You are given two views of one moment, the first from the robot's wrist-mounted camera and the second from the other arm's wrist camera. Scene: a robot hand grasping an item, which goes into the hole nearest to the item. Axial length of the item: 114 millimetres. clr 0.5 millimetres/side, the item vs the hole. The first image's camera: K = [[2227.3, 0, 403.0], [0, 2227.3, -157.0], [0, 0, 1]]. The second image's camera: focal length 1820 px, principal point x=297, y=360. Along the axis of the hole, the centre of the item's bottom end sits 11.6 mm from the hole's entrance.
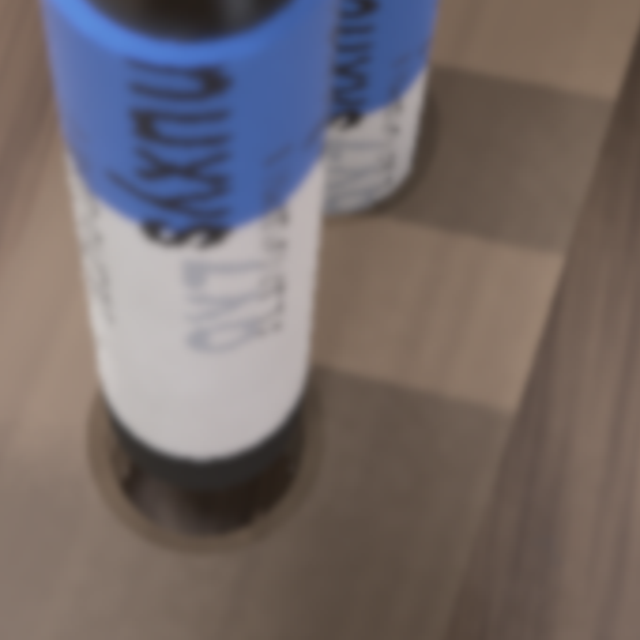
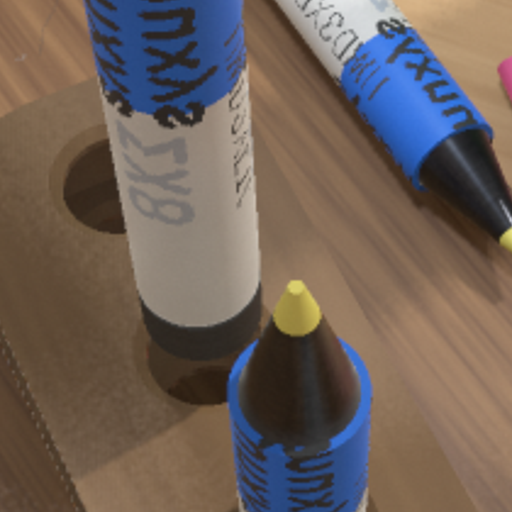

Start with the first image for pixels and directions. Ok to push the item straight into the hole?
Yes. It's lined up and straight, so guide it straight in.
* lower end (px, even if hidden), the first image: x=205, y=394
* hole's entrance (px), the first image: x=206, y=432
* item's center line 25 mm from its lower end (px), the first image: x=202, y=300
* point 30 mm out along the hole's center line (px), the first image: x=203, y=328
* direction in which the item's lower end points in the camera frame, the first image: [-0.07, 0.52, 0.85]
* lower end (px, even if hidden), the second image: x=202, y=310
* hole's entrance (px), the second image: x=206, y=346
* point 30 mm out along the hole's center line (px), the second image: x=194, y=246
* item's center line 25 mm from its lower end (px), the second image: x=191, y=222
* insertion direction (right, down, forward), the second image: [0.01, 0.46, 0.89]
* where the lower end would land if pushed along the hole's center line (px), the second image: x=207, y=347
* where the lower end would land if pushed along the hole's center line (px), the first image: x=206, y=431
